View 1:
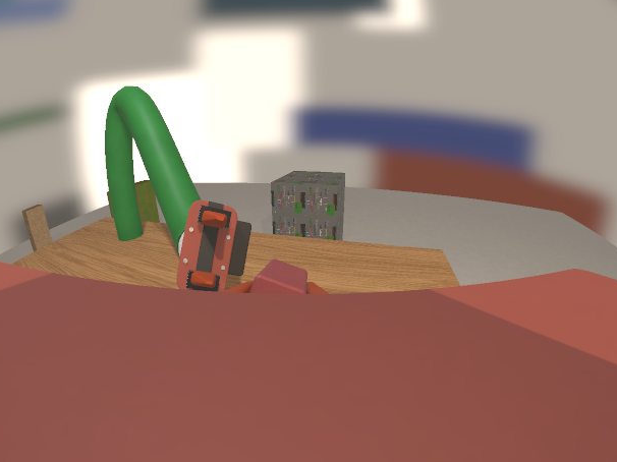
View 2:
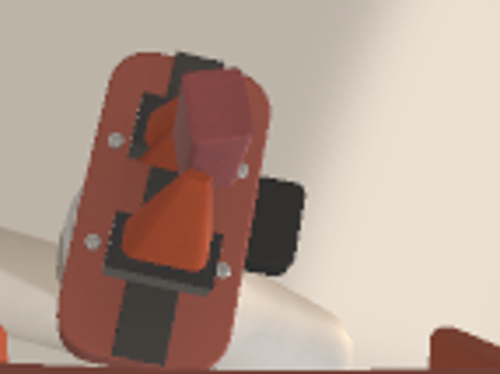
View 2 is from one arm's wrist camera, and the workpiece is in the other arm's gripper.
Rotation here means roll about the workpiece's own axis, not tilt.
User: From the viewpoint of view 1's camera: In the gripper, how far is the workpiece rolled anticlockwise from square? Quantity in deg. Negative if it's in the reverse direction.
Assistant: -20
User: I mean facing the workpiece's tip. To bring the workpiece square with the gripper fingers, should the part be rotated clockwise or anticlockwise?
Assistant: Clockwise
